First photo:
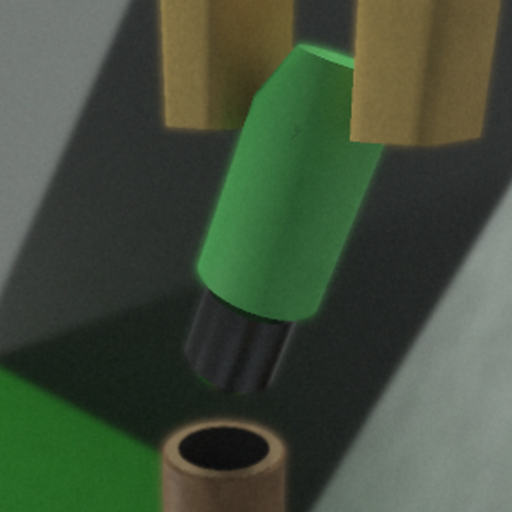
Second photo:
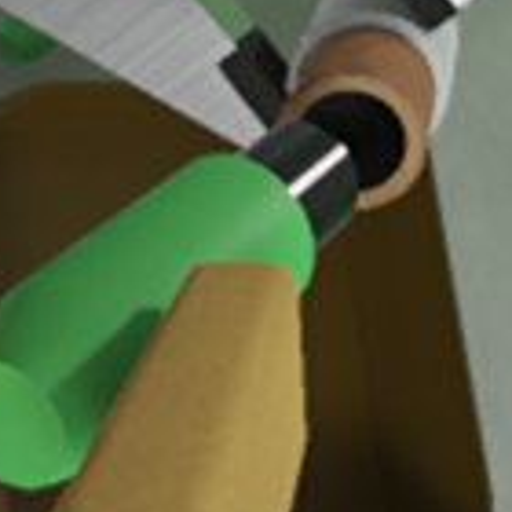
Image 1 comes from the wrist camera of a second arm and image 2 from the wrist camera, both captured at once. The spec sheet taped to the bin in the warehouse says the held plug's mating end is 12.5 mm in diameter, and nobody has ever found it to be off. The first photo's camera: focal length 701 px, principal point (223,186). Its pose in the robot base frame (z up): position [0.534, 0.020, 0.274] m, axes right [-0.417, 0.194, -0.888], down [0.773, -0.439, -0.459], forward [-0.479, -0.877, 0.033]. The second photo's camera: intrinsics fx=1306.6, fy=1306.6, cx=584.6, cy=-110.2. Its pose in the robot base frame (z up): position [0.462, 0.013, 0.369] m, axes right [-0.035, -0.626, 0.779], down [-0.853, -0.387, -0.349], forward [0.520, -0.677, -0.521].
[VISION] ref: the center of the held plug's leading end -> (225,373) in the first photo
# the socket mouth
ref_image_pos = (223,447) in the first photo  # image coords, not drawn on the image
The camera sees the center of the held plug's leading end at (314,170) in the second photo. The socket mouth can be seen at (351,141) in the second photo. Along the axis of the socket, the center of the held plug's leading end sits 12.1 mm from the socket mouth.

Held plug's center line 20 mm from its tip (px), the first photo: (273,242)
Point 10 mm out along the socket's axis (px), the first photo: (223,378)
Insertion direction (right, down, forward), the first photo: [0.00, 0.99, 0.12]
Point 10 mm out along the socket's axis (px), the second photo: (338,181)
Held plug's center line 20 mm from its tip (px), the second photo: (200,265)
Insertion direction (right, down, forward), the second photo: [-0.04, -0.24, 0.97]
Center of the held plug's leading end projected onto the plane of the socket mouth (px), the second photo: (332,122)
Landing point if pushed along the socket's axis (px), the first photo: (225,458)
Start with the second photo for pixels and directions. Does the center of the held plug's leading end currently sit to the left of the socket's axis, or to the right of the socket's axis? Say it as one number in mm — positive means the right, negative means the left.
-2.8
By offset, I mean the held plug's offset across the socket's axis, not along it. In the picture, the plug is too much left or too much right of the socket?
Too much left
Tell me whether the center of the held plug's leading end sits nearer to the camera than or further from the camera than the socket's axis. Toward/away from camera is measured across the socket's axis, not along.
Nearer
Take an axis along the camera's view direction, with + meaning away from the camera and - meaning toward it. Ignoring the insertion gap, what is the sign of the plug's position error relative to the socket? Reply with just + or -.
-
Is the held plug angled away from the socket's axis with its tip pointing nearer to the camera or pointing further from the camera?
Nearer
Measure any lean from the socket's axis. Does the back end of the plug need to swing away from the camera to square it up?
No
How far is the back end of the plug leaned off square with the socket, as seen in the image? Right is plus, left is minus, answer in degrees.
-20°
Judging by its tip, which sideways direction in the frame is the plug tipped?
Right
